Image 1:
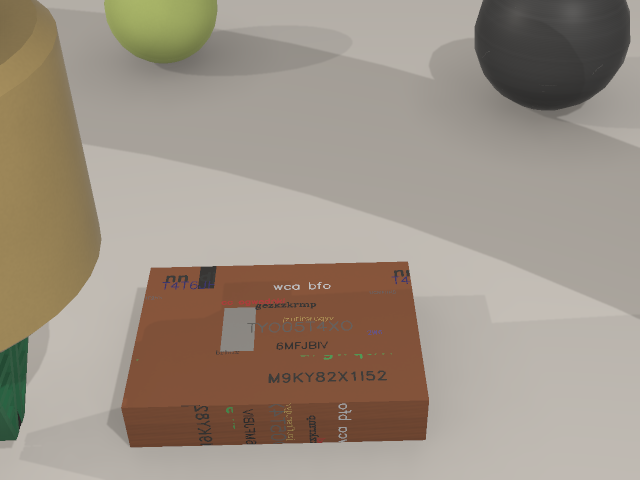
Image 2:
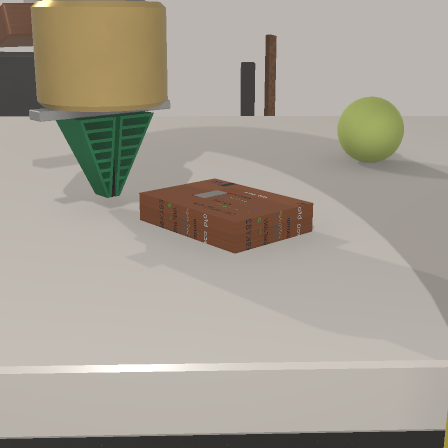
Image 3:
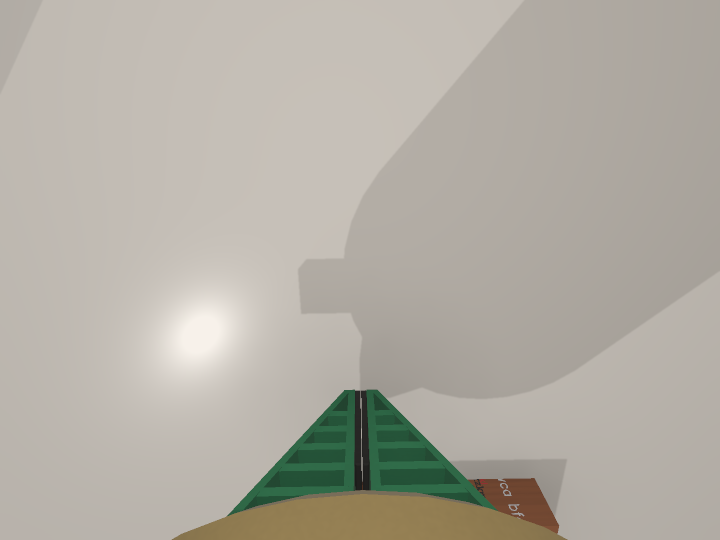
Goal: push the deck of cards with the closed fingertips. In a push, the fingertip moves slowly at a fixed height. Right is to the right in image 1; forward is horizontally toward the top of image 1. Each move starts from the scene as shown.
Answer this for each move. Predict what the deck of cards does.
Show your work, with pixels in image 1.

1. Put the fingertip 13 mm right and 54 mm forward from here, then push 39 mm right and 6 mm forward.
Center of mass: (278, 348)
Path: (79, 304) to (194, 291)
Looking along the push, its line passes 32 mm left of the center of mass.
Pushing on the left turns it clockwise.
Answer: It slides, and turns clockwise by about 15° (seen from above).

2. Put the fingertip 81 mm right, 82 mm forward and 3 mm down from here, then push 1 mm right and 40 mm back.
Center of mass: (278, 348)
Path: (282, 255) to (280, 332)
The line of the push goes through the center of mass.
That leaves almost no lever to turn it.
Answer: It slides along with almost no turn.

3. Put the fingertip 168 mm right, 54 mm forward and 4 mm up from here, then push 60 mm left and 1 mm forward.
Center of mass: (278, 348)
Path: (539, 287) to (359, 286)
Looking along the push, its line passes 24 mm right of the center of mass.
Pushing on the right turns it counterclockwise.
Answer: It slides, and turns counterclockwise by about 10° (seen from above).
